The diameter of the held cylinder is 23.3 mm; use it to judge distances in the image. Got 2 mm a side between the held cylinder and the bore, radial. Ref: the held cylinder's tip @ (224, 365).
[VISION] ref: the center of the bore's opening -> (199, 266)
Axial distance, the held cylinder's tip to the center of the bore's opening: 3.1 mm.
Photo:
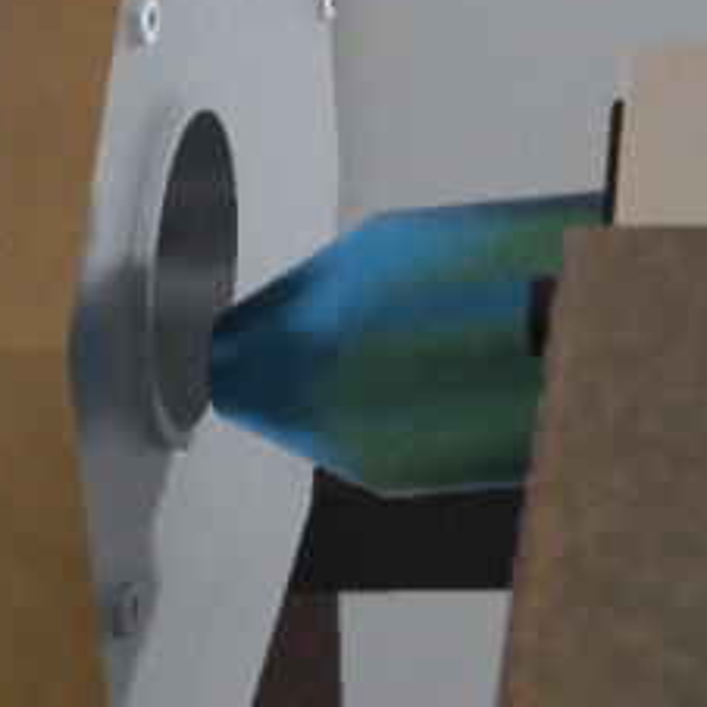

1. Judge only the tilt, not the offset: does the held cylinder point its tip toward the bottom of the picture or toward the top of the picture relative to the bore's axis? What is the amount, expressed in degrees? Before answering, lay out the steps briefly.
Tip at (224, 365)
20 mm back along its center line: (454, 344)
If it were straight, that would be at (457, 362)
The difference has a component of 19.0 px toward the top of the picture
At about 12.3 px/mm, that's 19.0 / 12.3 = 1.5 mm
Its tail end leans asin(1.5 / 20) = 4° that way, so its tip points toward the bottom of the picture
Final answer: down, 4 degrees
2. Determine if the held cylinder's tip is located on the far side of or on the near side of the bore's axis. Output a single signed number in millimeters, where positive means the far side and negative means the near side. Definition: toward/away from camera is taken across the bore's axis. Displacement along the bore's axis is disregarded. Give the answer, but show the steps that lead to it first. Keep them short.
Tip at (224, 365), bore at (199, 266)
Gap along the axis ≈ 3.1 mm
Pushed straight in, it lands at (188, 365)
Its miss has a component of 3.7 px to the near side
Scale that way ≈ 3.05 px/mm
Offset = 3.7 / 3.05 = 1.2 mm
Final answer: -1.2
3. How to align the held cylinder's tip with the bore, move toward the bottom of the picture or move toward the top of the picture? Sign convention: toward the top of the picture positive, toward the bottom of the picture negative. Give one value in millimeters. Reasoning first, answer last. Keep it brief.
Tip at (224, 365), bore at (199, 266)
Gap along the axis ≈ 3.1 mm
Pushed straight in, it lands at (188, 365)
Its miss has a component of 99.4 px toward the bottom of the picture
Scale that way ≈ 12.09 px/mm
Offset = 99.4 / 12.09 = 8.2 mm
Final answer: 8.2
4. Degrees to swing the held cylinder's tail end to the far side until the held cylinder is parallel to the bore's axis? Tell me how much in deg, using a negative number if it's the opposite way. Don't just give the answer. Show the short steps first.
Tip at (224, 365)
20 mm back along its center line: (454, 344)
If it were straight, that would be at (457, 362)
The difference has a component of 2.6 px to the near side
At about 1.44 px/mm, that's 2.6 / 1.44 = 1.8 mm
Its tail end leans asin(1.8 / 20) = 5° that way, so its tip points to the far side
Final answer: 5
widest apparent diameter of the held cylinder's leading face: 107 px
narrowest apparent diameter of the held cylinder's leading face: 34 px
